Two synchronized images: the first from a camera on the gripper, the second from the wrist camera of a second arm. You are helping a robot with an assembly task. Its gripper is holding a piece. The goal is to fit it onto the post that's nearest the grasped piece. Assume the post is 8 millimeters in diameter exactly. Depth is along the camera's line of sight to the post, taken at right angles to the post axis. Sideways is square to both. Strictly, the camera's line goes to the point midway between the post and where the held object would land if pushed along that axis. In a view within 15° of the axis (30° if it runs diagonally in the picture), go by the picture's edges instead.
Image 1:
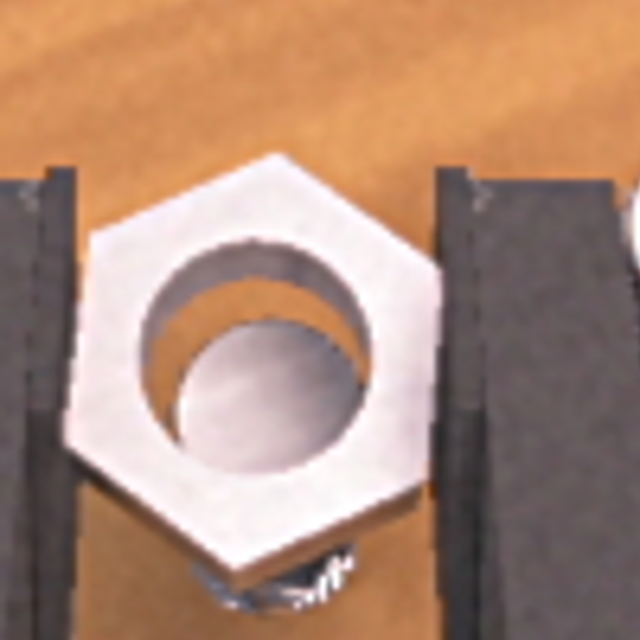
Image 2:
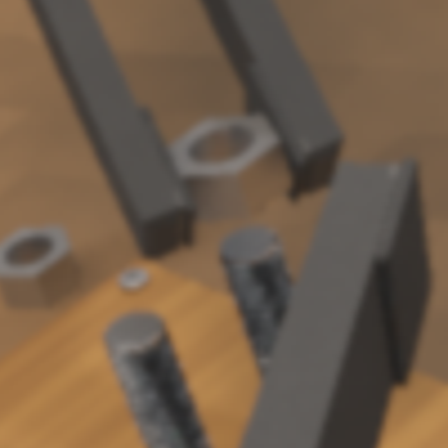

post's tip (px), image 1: [271, 415]
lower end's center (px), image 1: [255, 392]
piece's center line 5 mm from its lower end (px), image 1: [255, 365]
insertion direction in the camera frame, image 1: [0.00, 0.40, 0.92]
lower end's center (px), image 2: [236, 192]
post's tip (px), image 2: [247, 242]
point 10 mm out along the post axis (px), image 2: [226, 174]
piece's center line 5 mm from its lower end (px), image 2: [225, 157]
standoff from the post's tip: 0.0069 m
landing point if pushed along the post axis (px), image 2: [250, 239]
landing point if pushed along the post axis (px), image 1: [255, 426]
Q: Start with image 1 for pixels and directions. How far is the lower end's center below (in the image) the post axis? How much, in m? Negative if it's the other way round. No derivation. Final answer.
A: 0.0005
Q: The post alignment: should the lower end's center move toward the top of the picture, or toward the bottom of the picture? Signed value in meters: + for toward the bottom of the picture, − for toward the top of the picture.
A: -0.0005
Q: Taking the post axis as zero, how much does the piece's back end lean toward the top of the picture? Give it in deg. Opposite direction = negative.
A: 0.0
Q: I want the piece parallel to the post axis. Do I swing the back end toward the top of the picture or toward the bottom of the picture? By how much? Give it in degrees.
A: 0.0 degrees
